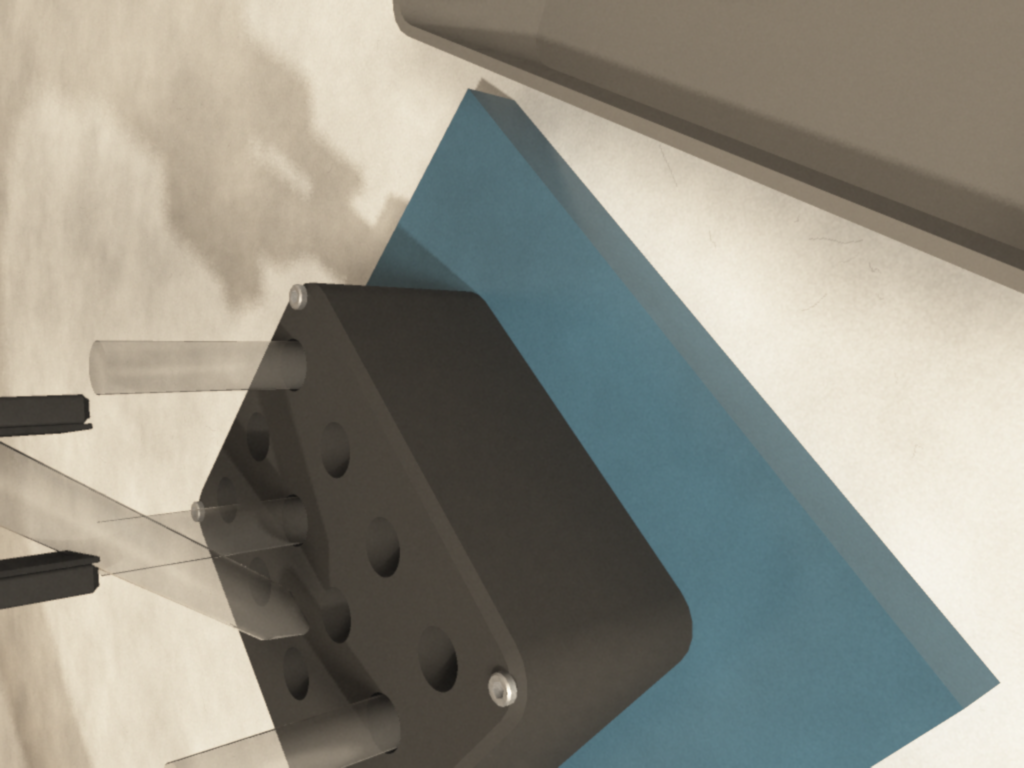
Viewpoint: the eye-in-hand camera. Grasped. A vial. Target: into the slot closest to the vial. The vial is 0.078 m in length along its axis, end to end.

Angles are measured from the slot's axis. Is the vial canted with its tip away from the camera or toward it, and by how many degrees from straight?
Tip away from the camera, 23°
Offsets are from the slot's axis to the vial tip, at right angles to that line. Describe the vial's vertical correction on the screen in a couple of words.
Move it up
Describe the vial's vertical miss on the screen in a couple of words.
Too far down
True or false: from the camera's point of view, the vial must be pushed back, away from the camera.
True
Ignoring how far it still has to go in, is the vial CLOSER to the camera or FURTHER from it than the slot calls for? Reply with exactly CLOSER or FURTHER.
CLOSER
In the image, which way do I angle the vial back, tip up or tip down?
Tip up
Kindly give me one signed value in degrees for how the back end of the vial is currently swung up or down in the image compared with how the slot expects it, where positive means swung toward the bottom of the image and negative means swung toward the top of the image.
-26°
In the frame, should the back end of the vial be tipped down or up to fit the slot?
down
